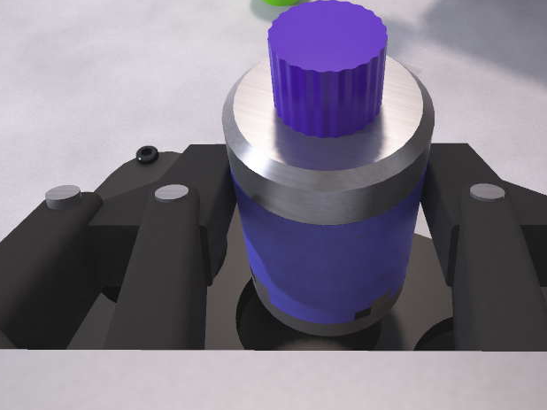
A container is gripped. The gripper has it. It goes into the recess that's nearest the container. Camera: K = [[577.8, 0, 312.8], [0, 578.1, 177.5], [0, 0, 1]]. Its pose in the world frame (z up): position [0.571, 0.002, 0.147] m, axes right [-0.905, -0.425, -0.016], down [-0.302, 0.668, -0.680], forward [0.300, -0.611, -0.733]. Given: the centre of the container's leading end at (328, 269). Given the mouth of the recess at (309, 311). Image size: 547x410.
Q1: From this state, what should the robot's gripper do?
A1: Tilt the container's top 3° away from the camera, pivoting on its bottom. Shift the container 4.5 mm left and 2.8 mm towards the camera. Then guide it straight in.
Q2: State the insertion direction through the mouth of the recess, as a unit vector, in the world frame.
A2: [0.00, 0.00, -1.00]
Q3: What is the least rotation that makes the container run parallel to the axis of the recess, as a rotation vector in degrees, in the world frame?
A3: [2, 1, 0]
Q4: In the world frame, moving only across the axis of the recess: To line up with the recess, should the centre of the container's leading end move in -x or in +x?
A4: +x
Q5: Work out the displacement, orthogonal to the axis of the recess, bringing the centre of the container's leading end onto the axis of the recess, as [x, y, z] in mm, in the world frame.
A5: [2.9, 4.4, 0.0]
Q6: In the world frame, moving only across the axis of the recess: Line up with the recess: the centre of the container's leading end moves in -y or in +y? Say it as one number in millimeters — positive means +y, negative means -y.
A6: 4.4
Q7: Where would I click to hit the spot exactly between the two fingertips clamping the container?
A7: (328, 169)
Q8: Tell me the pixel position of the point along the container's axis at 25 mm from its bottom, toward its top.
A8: (328, 197)
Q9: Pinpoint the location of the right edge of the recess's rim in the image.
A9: (382, 310)
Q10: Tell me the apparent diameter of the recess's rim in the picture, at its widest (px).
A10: 147
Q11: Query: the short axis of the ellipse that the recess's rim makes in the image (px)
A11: 130
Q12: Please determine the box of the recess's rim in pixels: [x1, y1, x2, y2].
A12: [236, 251, 382, 383]
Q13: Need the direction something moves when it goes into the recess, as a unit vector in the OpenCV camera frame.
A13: [0.02, 0.68, 0.73]
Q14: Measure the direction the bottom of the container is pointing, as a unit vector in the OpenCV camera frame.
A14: [0.02, 0.65, 0.76]
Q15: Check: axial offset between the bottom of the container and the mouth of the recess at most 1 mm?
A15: no
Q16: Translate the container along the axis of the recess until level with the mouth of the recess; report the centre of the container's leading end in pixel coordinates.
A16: (328, 300)
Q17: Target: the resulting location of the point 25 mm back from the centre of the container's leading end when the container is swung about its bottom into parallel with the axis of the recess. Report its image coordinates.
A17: (329, 192)
